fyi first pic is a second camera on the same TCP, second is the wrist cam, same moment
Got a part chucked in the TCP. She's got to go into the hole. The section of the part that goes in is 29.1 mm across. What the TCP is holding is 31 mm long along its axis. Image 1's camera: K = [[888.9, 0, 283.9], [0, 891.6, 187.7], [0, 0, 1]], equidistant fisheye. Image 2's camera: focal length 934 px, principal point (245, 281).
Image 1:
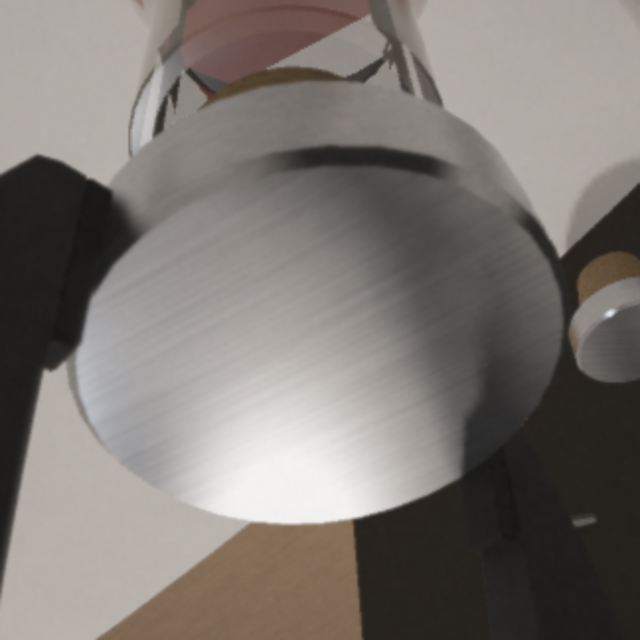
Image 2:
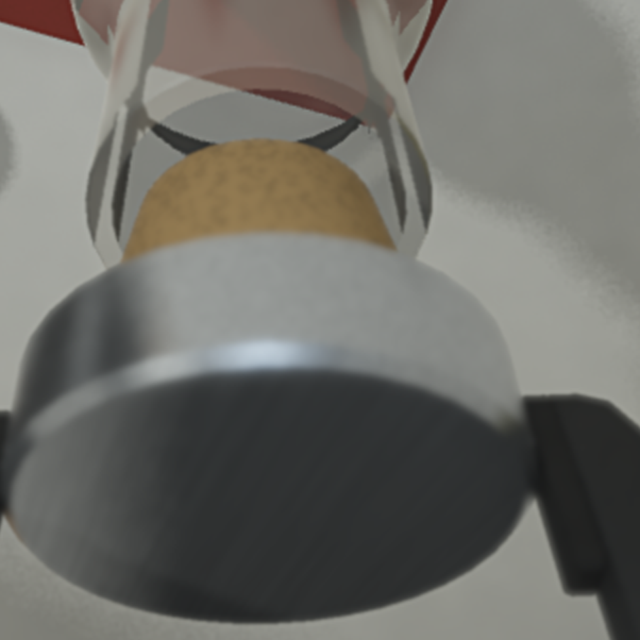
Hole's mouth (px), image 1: (288, 151)
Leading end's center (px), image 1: (289, 168)
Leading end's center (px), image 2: (257, 233)
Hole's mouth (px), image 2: (259, 219)
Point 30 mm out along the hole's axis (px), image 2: (266, 456)
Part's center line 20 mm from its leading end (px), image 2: (264, 399)
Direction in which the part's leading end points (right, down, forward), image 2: [-0.02, -0.74, 0.68]
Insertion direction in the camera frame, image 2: [-0.01, -0.65, 0.76]
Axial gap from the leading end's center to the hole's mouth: 3 mm
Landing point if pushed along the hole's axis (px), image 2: (257, 218)
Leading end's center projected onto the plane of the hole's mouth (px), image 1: (288, 154)
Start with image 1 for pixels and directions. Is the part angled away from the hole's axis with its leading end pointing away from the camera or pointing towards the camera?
Away
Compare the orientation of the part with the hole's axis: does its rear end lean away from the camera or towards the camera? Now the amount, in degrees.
5° towards
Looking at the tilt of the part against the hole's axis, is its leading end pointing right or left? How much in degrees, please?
4° left
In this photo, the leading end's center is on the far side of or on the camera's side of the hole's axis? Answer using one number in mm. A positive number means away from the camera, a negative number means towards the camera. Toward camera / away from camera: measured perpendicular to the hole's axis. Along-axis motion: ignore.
0
